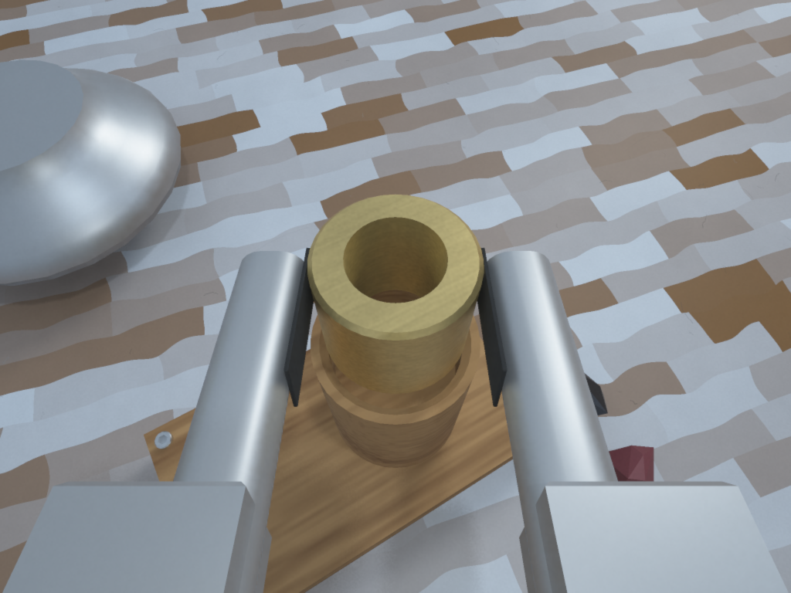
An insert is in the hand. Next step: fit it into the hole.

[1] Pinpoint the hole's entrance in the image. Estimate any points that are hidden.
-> [395, 339]

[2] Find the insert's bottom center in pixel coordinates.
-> [395, 325]

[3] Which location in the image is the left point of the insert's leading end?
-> [324, 325]

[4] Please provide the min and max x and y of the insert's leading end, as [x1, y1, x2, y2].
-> [324, 267, 466, 393]

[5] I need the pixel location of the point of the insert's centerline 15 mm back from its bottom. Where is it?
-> [395, 292]

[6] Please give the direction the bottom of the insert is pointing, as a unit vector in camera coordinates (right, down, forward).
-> [0.00, 0.51, 0.86]

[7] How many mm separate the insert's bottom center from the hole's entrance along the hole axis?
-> 8.0 mm

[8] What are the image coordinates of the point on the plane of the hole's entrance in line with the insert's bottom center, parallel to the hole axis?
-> [395, 339]

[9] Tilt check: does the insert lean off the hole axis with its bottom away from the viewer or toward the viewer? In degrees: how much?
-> 2 degrees toward

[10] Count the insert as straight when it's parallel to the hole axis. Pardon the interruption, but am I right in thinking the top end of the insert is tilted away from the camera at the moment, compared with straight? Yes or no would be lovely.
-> Yes

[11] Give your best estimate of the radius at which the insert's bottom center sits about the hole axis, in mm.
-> 0.1
